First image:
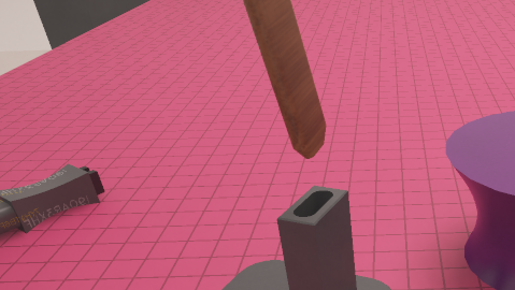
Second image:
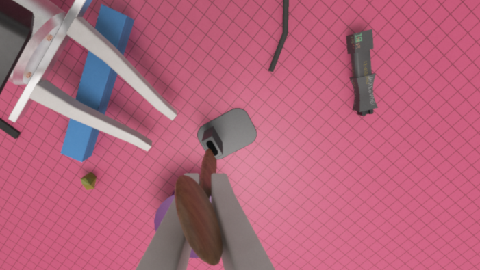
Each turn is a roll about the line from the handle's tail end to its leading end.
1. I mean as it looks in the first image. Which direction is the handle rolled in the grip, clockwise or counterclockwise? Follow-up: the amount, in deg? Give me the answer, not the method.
30° counterclockwise

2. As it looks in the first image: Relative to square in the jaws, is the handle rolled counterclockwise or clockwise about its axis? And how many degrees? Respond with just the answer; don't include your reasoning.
30° counterclockwise

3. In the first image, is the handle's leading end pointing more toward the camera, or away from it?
Away
